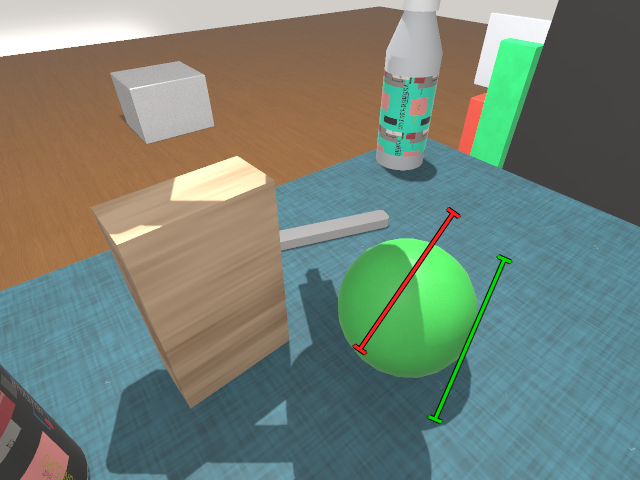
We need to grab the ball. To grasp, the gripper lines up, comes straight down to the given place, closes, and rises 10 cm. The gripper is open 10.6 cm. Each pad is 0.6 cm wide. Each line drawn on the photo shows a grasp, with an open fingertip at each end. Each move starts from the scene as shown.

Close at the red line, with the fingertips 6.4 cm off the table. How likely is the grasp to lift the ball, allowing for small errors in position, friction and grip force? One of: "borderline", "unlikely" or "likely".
unlikely

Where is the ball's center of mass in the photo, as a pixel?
(404, 305)

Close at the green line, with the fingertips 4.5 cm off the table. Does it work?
No
